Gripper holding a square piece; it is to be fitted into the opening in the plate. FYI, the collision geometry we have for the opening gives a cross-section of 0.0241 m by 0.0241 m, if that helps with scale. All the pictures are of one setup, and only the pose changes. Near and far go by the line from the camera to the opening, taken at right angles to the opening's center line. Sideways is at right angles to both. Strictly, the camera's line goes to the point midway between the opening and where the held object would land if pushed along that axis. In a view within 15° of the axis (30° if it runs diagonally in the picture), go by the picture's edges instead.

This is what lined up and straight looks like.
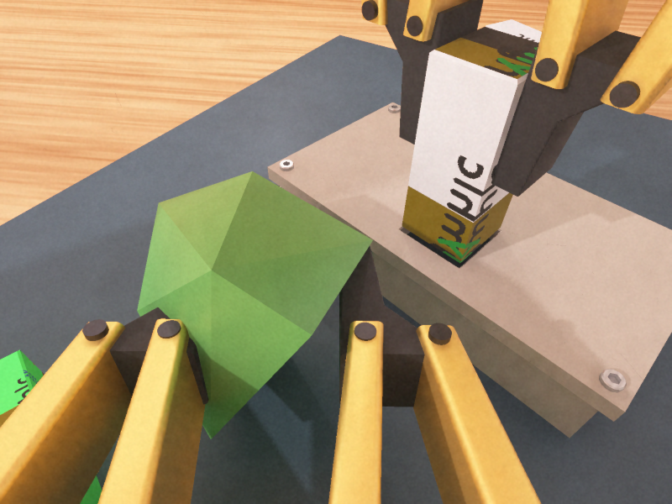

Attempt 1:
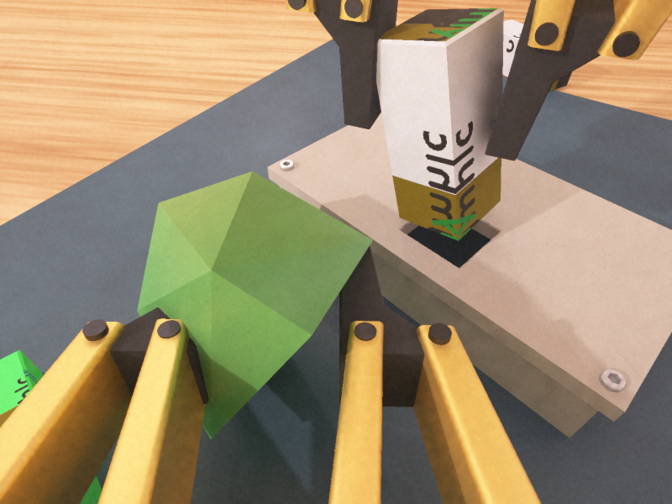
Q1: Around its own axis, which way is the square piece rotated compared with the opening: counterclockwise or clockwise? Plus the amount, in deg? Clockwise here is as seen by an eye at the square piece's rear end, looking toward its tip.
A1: 0 degrees

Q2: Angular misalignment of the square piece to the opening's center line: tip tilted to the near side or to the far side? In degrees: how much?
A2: 1 degree to the near side

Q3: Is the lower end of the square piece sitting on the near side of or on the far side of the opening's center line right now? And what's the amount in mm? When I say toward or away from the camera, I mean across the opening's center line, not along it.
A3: 3.0 mm to the far side

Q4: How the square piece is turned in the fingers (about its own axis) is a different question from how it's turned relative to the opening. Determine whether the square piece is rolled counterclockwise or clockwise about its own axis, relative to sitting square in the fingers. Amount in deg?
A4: 23 degrees clockwise
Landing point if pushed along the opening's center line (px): [446, 223]

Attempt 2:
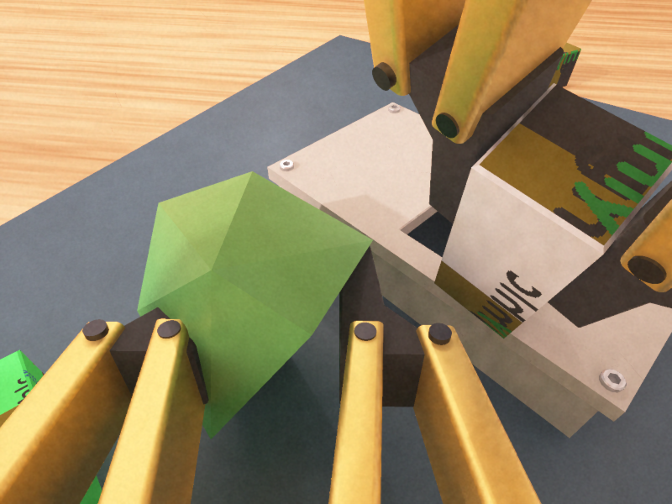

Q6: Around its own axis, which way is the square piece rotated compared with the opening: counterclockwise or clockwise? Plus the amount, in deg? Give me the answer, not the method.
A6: 1 degree counterclockwise

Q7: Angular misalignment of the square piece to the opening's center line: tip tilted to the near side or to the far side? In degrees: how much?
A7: 21 degrees to the far side

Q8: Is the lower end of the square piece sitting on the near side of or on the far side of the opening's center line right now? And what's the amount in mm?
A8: 23.0 mm to the near side

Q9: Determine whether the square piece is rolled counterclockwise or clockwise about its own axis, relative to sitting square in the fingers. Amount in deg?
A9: 4 degrees counterclockwise
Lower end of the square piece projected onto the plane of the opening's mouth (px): [487, 295]

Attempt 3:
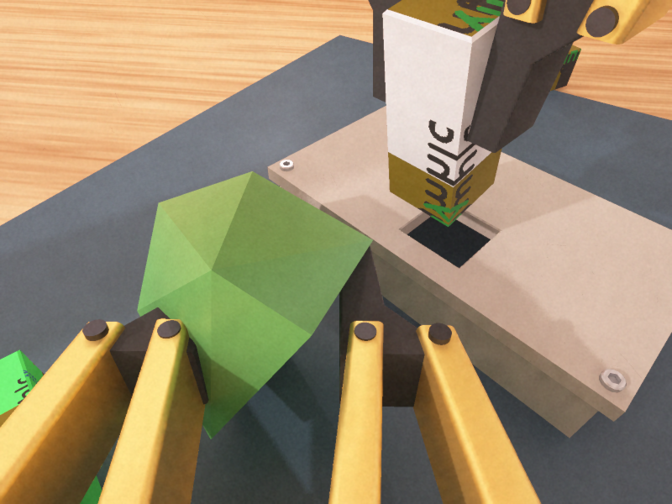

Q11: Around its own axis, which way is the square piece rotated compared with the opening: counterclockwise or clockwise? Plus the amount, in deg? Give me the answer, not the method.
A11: 0 degrees

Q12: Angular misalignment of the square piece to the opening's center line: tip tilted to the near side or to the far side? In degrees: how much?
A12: 9 degrees to the far side

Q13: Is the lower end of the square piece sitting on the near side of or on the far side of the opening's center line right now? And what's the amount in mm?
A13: 3.7 mm to the far side

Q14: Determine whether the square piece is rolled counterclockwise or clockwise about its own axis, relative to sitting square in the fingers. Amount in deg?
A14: 0 degrees
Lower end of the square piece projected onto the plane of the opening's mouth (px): [433, 218]

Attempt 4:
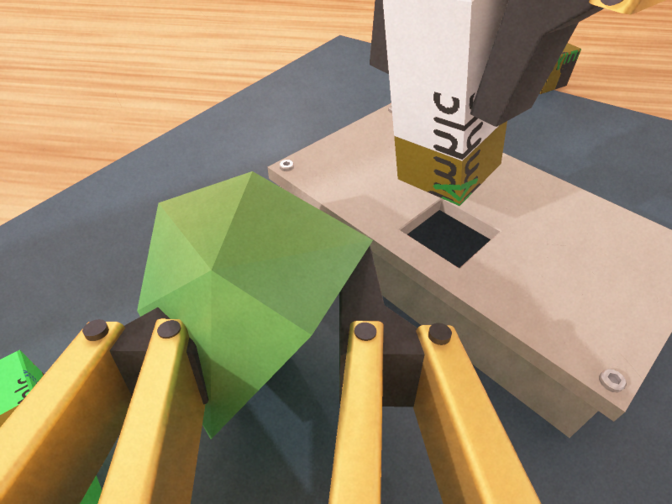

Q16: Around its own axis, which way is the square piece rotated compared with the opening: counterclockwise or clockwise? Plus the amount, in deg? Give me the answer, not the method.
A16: 2 degrees counterclockwise

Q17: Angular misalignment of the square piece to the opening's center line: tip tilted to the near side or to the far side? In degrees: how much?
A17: 6 degrees to the far side

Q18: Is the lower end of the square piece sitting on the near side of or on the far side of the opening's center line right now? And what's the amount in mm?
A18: 8.5 mm to the far side

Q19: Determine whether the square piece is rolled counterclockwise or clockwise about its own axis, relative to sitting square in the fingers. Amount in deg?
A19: 3 degrees counterclockwise
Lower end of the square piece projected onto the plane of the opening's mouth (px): [439, 211]

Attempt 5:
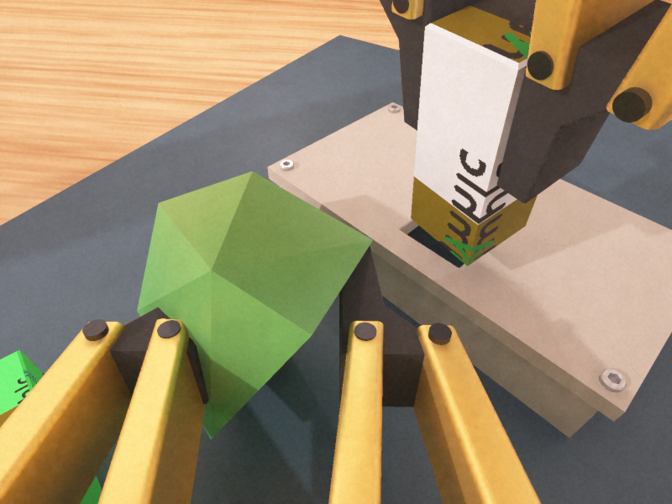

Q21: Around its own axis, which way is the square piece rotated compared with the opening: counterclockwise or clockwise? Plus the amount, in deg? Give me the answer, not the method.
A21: 9 degrees clockwise

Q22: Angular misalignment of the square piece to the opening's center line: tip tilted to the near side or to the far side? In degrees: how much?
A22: 6 degrees to the far side

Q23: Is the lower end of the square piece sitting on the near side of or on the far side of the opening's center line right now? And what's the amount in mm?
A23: 9.8 mm to the near side

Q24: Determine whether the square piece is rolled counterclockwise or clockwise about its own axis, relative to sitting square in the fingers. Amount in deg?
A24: 0 degrees
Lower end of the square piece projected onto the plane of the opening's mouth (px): [457, 252]

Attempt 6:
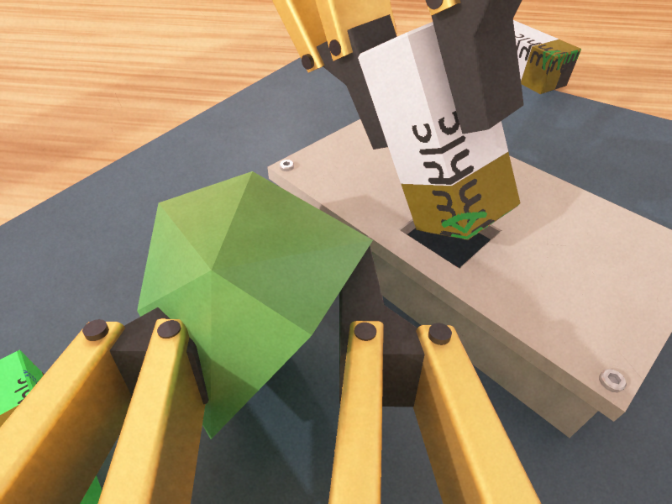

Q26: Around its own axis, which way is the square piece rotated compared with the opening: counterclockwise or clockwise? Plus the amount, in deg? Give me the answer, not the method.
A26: 10 degrees clockwise

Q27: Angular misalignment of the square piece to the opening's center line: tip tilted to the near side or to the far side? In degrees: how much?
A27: 14 degrees to the near side

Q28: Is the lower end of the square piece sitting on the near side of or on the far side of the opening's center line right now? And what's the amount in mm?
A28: 0.7 mm to the near side

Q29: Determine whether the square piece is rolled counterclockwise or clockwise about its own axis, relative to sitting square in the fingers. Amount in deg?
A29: 11 degrees clockwise
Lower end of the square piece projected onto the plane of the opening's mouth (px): [462, 234]

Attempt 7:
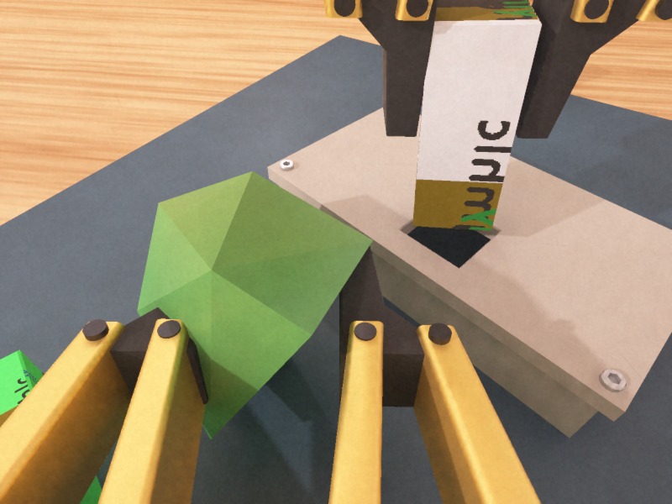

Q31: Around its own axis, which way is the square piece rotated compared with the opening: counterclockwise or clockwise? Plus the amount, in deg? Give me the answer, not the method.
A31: 36 degrees counterclockwise

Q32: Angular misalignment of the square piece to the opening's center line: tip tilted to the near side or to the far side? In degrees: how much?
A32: 2 degrees to the near side

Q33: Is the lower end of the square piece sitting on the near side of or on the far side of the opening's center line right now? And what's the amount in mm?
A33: 1.0 mm to the far side

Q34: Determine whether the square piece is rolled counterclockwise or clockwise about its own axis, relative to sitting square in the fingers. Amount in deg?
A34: 9 degrees clockwise
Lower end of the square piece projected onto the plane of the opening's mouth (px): [445, 226]
